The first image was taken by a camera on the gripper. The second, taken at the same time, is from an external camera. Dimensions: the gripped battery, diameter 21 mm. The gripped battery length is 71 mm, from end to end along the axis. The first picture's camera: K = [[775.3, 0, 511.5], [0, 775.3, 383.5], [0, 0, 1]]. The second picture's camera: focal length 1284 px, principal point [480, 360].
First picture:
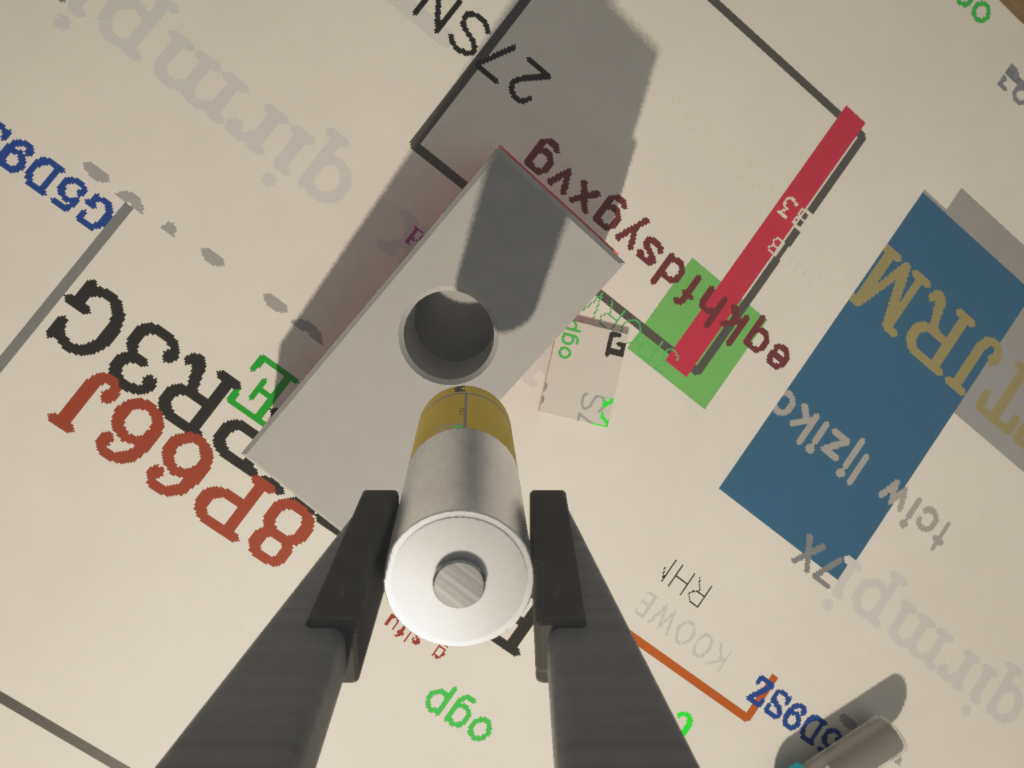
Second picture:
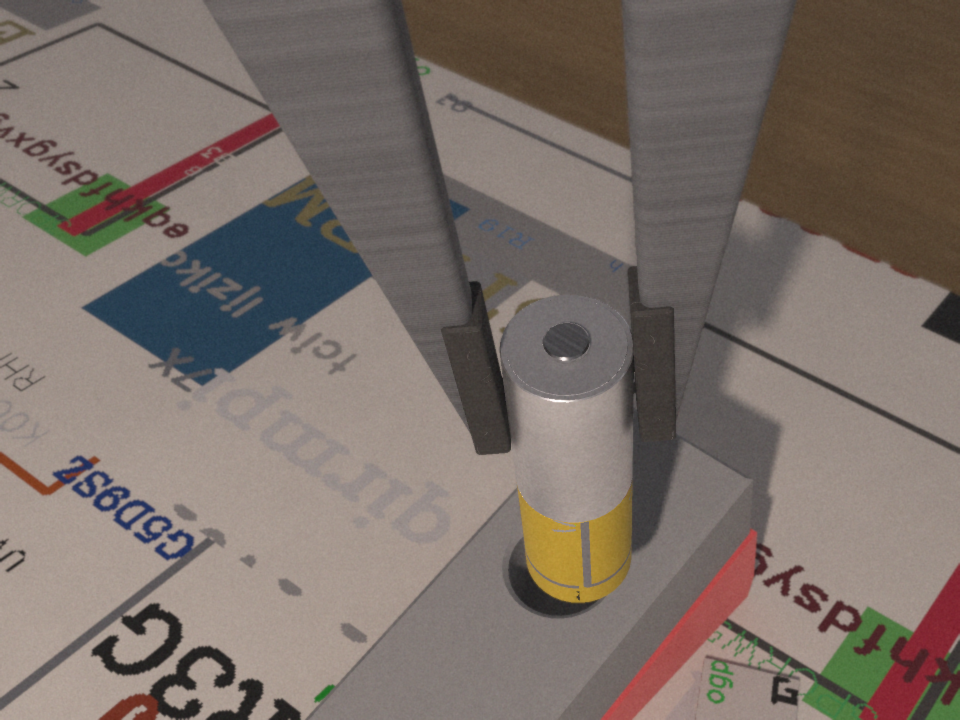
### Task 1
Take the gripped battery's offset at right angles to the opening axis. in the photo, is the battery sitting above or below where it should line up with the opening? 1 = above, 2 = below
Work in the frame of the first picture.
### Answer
2

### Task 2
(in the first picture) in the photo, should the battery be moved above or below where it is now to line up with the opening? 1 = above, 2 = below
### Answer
1

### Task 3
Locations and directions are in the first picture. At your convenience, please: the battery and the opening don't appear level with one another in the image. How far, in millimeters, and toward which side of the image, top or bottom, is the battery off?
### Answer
Toward the bottom, 15.3 mm

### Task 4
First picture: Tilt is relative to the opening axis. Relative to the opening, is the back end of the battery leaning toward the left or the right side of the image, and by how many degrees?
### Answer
Toward the right side, 3 degrees

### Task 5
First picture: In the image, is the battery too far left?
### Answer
No

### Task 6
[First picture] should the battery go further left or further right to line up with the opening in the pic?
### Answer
further left
